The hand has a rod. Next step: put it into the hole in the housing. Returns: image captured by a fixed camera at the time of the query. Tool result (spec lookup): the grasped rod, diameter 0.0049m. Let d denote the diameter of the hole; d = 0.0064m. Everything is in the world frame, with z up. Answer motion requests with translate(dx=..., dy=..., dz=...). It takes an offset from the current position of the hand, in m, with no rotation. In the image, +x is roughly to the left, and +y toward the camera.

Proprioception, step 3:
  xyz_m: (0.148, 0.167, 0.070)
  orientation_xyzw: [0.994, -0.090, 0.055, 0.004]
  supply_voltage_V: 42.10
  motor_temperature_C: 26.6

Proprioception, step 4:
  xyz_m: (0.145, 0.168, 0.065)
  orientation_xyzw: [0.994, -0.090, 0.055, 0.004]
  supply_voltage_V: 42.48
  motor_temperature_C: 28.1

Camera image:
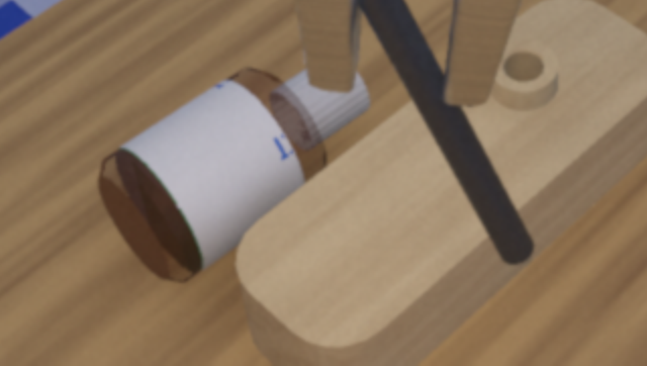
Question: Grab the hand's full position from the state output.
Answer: (0.145, 0.168, 0.065)
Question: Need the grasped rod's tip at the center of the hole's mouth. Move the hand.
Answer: translate(dx=-0.007, dy=-0.042, dz=-0.011)
